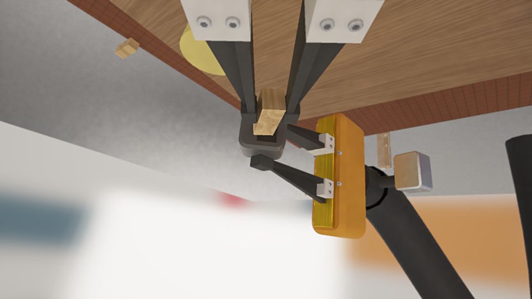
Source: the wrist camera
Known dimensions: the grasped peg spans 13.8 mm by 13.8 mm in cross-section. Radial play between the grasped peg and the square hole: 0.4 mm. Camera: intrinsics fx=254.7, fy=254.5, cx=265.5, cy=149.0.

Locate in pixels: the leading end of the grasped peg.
(262, 126)
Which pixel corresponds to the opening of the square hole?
(267, 131)
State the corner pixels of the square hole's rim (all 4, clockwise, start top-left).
(259, 122), (277, 124), (276, 141), (256, 139)
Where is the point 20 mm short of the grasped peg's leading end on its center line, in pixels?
(268, 113)
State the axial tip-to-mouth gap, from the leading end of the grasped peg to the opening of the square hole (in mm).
11.0
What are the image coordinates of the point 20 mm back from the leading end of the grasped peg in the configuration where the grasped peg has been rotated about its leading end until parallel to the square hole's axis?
(263, 113)
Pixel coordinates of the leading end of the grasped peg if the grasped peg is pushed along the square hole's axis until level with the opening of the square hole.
(262, 131)
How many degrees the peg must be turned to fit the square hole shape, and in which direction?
8° clockwise
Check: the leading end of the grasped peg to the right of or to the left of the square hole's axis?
Left
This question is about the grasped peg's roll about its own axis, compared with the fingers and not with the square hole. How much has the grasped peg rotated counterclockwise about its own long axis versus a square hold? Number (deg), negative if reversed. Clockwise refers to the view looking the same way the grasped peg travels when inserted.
3
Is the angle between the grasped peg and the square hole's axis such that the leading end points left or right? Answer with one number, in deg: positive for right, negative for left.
-9
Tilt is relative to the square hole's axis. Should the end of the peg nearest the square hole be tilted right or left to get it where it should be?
right
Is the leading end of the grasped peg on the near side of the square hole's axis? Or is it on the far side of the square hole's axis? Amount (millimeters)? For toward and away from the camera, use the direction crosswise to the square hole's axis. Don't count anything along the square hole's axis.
0.2 mm to the near side
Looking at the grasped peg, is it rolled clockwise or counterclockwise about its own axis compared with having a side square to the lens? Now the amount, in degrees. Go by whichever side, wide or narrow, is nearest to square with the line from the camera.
22° counterclockwise
